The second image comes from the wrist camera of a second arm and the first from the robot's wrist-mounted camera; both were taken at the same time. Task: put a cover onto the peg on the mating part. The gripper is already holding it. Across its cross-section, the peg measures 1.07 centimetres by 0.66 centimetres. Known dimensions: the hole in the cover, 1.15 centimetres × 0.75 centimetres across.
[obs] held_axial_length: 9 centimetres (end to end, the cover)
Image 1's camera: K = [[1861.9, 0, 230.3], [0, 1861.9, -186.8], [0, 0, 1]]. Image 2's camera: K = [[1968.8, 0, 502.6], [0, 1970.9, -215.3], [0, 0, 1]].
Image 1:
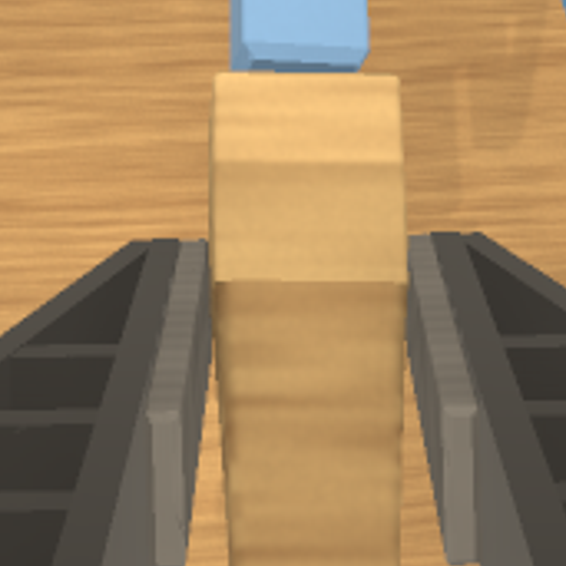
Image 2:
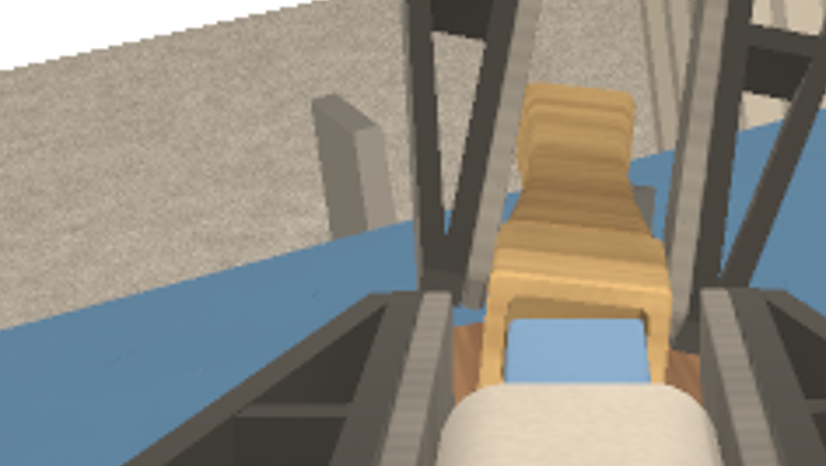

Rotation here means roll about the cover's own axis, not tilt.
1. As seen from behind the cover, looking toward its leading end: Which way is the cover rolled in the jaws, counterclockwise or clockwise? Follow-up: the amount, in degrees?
Clockwise, 5.0°
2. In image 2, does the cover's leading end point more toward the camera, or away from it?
Toward
